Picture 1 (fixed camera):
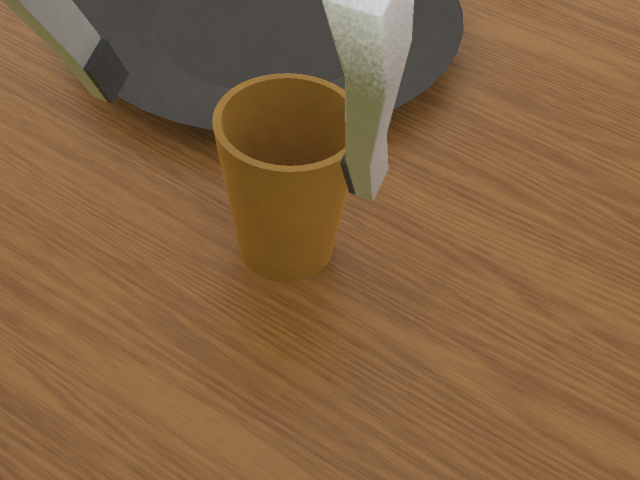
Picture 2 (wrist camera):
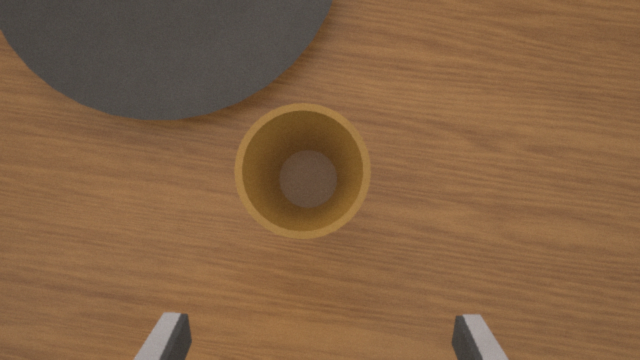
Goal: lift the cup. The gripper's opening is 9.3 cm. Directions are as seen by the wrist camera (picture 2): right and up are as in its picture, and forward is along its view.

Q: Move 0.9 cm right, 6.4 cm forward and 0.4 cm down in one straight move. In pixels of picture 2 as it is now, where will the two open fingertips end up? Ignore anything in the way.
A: (248, 289) and (429, 290)

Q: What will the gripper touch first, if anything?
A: Nothing

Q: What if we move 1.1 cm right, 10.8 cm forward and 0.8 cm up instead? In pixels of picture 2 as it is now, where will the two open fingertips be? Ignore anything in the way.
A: (264, 250) and (413, 251)

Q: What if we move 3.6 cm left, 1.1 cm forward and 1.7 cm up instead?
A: (106, 272) and (349, 273)

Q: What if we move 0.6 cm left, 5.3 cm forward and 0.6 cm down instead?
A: (212, 299) and (403, 300)
